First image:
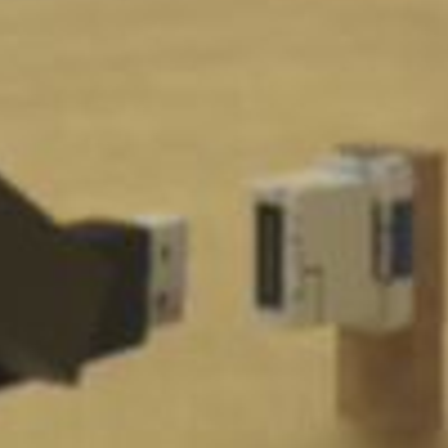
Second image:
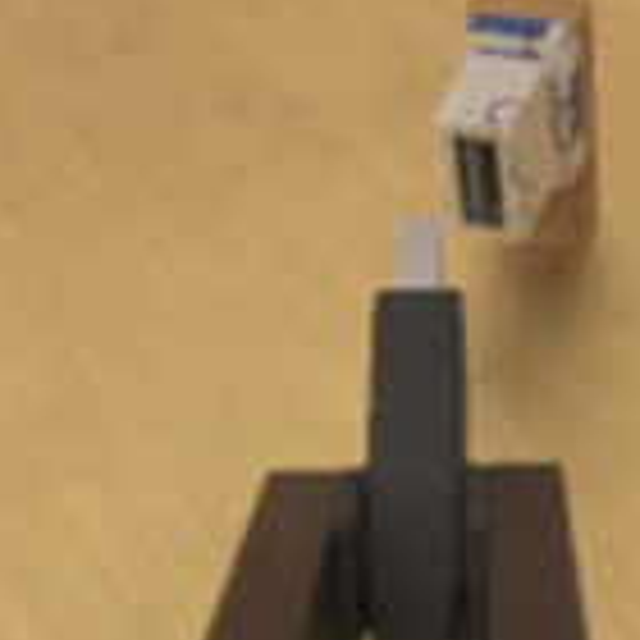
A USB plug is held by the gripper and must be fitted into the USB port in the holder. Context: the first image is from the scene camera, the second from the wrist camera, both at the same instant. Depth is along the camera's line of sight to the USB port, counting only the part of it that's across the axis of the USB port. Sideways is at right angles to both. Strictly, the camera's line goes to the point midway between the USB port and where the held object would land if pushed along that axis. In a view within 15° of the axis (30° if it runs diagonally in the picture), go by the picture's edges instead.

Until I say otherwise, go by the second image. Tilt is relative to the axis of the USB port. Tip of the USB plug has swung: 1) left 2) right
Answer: 1

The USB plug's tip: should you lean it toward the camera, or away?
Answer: toward

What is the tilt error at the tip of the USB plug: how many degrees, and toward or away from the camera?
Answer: 11° away from the camera
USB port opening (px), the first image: [269, 257]
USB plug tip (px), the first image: [170, 266]
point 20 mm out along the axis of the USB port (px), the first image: [138, 280]
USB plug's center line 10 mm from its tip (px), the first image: [127, 279]
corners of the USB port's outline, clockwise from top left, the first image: [254, 200], [284, 205], [285, 313], [255, 307]
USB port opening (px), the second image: [479, 183]
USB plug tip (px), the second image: [422, 260]
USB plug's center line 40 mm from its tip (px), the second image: [418, 552]
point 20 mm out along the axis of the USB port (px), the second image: [415, 304]
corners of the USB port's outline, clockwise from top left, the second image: [451, 133], [497, 140], [506, 230], [462, 223]
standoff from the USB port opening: 14.1 mm
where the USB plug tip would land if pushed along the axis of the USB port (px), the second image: [466, 177]
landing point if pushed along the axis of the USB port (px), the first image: [261, 250]
